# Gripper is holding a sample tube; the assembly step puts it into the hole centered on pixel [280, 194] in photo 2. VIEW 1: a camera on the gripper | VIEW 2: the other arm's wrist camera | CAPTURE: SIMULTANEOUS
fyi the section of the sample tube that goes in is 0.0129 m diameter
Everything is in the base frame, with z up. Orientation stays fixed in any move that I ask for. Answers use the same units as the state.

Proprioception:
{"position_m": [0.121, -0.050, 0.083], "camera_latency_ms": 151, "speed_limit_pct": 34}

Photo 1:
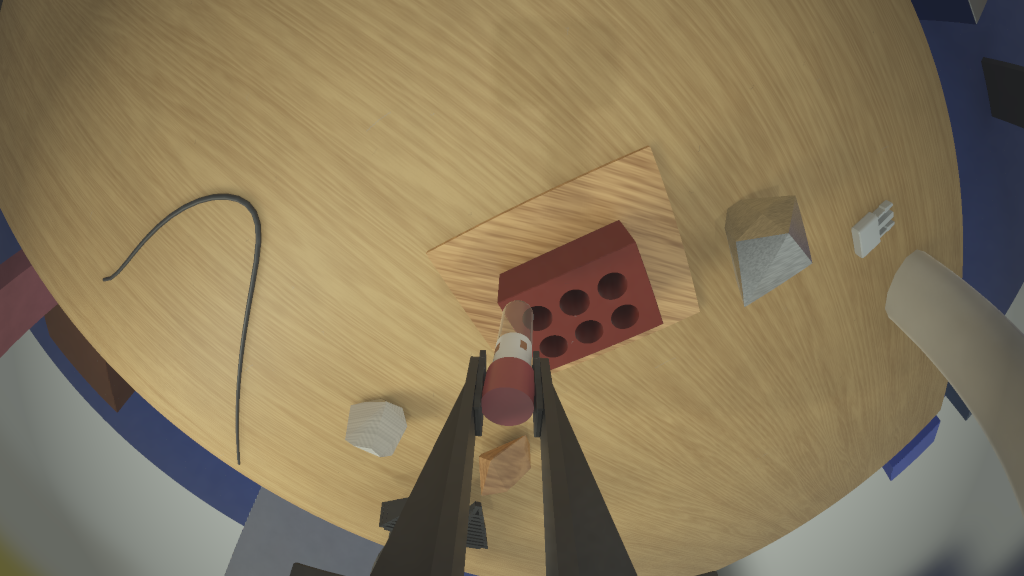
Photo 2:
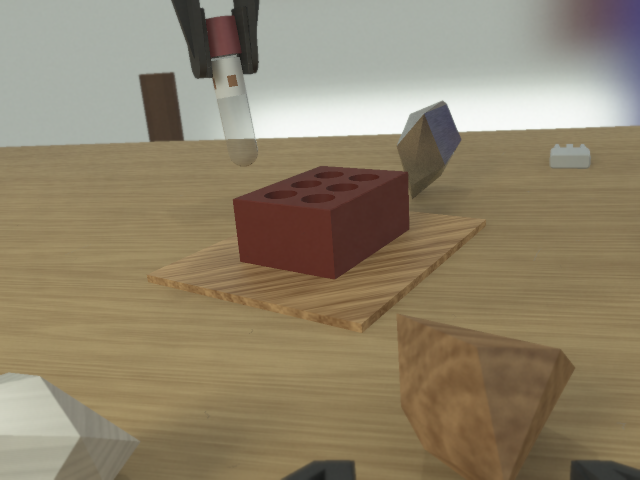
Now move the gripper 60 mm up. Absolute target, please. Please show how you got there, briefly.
Now at [0.121, -0.050, 0.083]
Move by [0.000, 0.000, 0.060]
x: 0.121 + 0.000 = 0.121
y: -0.050 + 0.000 = -0.050
z: 0.083 + 0.060 = 0.143
Answer: [0.121, -0.050, 0.143]
